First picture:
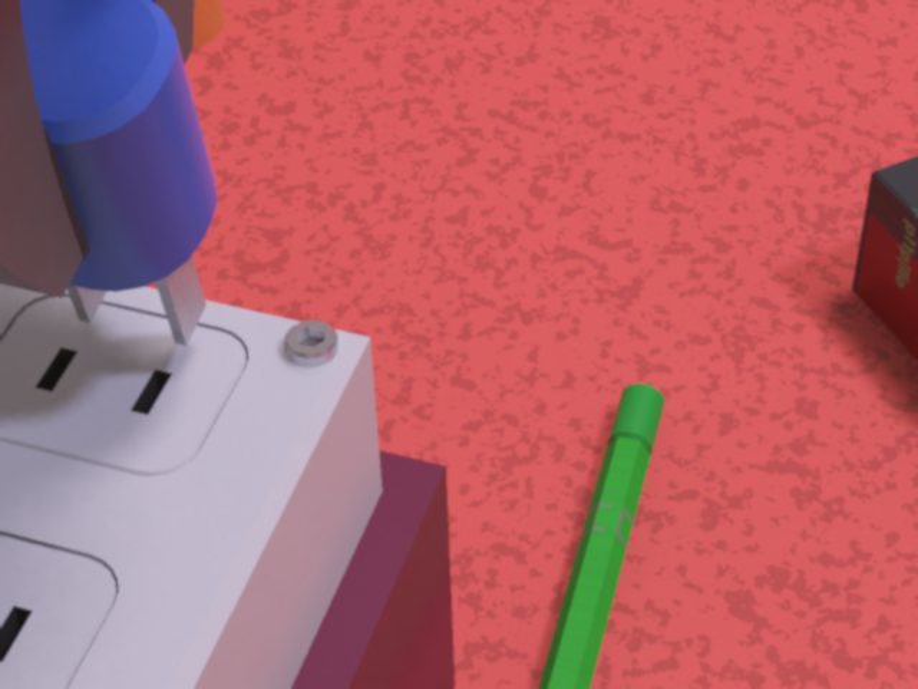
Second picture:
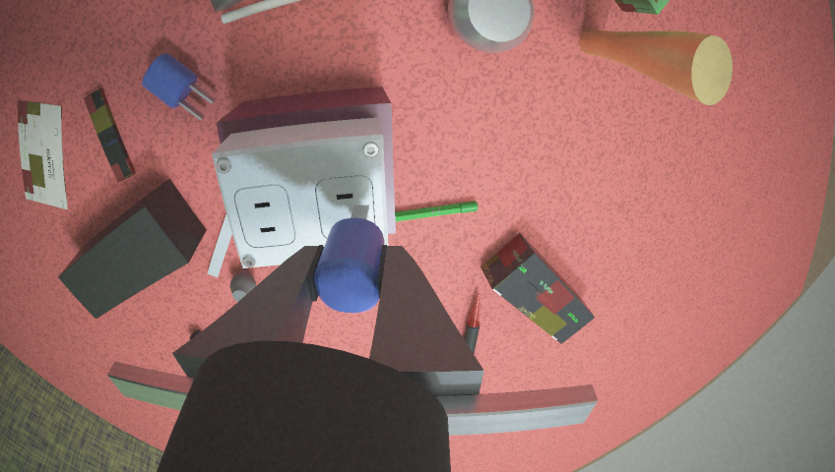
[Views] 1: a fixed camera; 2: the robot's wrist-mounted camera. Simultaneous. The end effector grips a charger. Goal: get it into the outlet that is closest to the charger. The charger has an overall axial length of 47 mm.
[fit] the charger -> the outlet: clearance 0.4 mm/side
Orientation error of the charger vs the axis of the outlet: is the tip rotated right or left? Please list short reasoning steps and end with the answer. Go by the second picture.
Tip at (363, 218)
30 mm back along its center line: (353, 259)
If it were straight, that would be at (367, 258)
The difference has a component of 13.9 px left
At about 2.71 px/mm, that's 13.9 / 2.71 = 5.1 mm
Its back end leans asin(5.1 / 30) = 10° that way, so its tip points right
Answer: Right
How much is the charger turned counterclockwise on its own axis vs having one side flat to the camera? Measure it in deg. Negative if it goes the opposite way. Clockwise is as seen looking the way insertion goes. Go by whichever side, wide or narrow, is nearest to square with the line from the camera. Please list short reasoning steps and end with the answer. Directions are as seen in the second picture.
Across its tip, its midline runs from (356, 218) to (370, 218)
Square to the camera, that would run from (356, 217) to (370, 220)
So it's rolled about 17° counterclockwise
Answer: 17
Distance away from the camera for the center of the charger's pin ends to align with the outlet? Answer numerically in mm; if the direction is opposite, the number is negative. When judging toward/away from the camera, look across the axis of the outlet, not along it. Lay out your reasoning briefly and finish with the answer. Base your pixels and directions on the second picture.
The second picture: tip at (363, 218), outlet at (346, 209)
The first picture: tip at (143, 314), outlet at (103, 380)
Let g be the gap along the axis, d the offset away from the second picture's camera, and s the offset to the right in the second picture
s ≈ 7.3 mm
In the second picture it looks 4.2 mm out along the axis: 0.46 g + 0.89 d - 0.04 s = 4.2
In the first picture it looks 6.8 mm out along the axis: 0.7 g - 0.43 d + 0.57 s = 6.8
Solving: g = 5.2 mm, d = 2.4 mm
Answer: -2.4
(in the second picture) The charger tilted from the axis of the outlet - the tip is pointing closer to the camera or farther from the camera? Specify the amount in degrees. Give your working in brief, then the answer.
If it were straight, the charger would be seen about 29° from end-on
It's seen about 31° from end-on
Its back end leans 31 - 29 = 2° farther from the camera, so its tip points closer to the camera
Answer: Closer, 2°
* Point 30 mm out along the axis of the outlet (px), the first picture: (62, 194)
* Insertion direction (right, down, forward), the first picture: [0.02, 0.69, 0.72]
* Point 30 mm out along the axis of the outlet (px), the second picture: (346, 246)
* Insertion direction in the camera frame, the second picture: [-0.18, -0.54, 0.82]
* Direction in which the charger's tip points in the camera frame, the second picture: [-0.01, -0.55, 0.83]
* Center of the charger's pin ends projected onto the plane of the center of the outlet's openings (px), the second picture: (362, 213)
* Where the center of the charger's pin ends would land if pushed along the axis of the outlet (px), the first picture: (149, 344)
